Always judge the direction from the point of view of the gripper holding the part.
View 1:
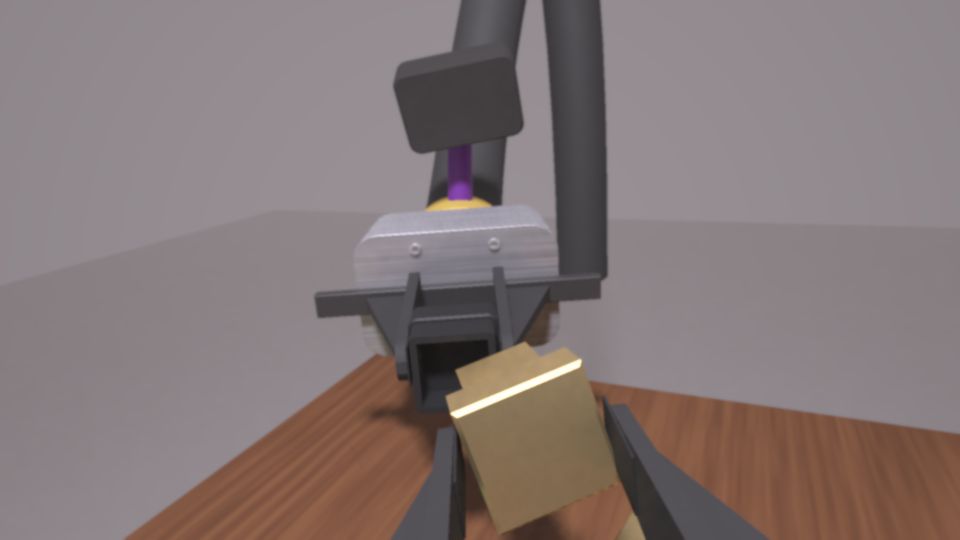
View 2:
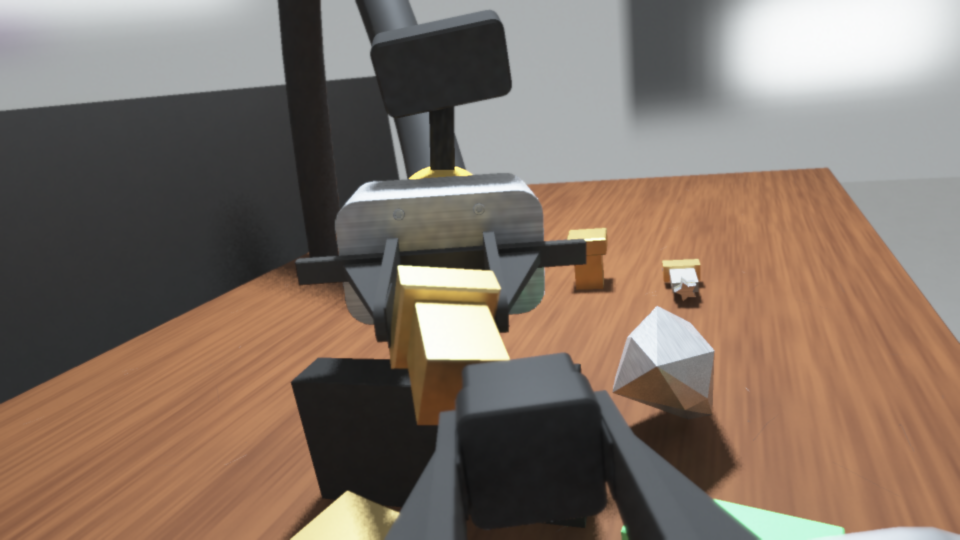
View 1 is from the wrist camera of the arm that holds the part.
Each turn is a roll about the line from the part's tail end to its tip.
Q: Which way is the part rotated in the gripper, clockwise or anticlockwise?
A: Anticlockwise

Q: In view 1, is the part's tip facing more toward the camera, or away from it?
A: Away
